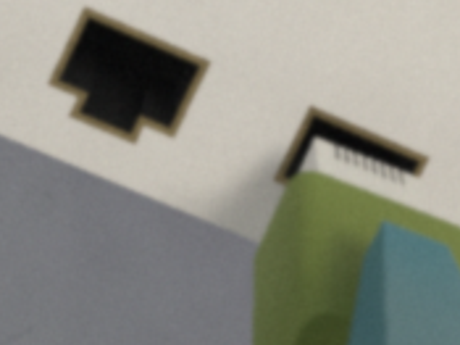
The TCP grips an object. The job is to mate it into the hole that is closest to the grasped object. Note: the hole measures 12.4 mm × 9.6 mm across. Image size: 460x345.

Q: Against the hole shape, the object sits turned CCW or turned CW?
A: CCW
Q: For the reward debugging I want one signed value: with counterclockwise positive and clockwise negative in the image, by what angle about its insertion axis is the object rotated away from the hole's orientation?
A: 2°
